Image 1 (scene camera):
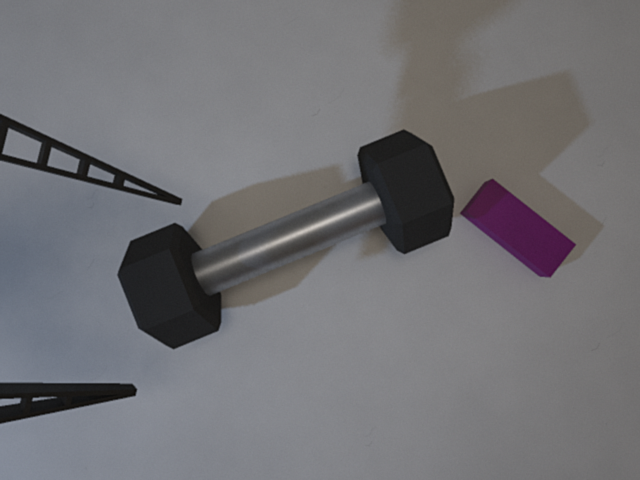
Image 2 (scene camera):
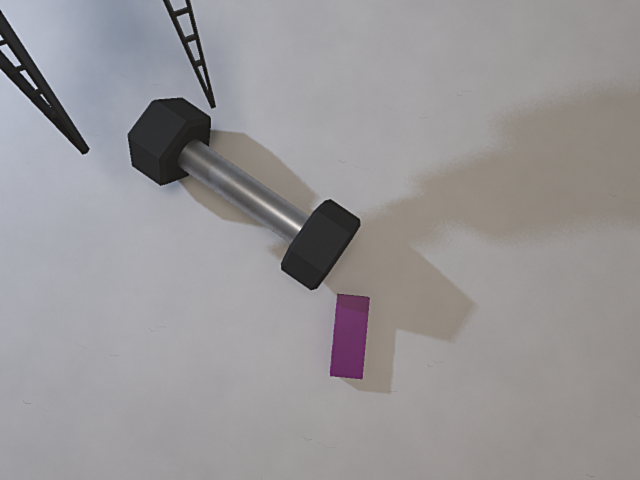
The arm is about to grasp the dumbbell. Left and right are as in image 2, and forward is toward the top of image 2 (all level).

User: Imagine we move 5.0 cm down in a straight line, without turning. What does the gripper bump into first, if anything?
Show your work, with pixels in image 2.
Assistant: Path of the gripper's tip: [150, 129] to [177, 151]
Height above the table: 7.0 cm to 2.0 cm
Nothing is in the way.
Answer: Nothing
